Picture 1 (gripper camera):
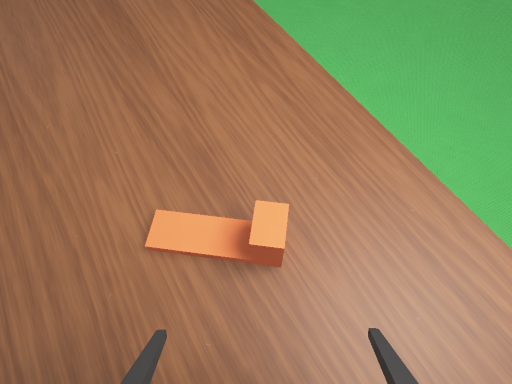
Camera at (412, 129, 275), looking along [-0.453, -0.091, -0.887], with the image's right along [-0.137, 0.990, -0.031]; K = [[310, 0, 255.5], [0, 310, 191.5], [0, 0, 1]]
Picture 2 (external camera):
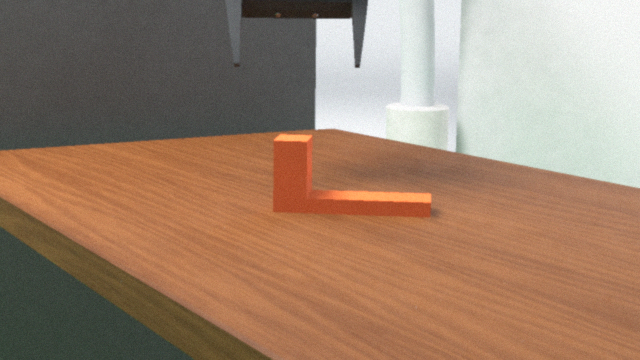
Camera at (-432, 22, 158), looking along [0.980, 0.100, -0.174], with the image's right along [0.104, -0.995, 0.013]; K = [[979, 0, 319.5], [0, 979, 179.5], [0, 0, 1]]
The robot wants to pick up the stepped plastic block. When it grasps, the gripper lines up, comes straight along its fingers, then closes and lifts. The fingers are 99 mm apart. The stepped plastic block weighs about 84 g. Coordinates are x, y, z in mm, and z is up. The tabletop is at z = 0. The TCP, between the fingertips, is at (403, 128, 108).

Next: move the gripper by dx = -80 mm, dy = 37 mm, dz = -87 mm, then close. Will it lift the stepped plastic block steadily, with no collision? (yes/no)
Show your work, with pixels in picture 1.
Open fingertips: (262, 242) and (380, 241)
Their height above the table: 22 mm
Way in: a finger hits the stepped plastic block at (262, 252).
Answer: no

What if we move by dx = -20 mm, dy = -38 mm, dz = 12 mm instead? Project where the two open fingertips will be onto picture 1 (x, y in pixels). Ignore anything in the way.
(96, 277) and (295, 275)

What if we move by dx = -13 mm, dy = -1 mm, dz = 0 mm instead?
(172, 306) and (366, 304)

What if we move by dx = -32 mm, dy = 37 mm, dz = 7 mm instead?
(248, 275) and (446, 273)

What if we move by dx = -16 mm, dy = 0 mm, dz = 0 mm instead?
(174, 299) and (367, 297)
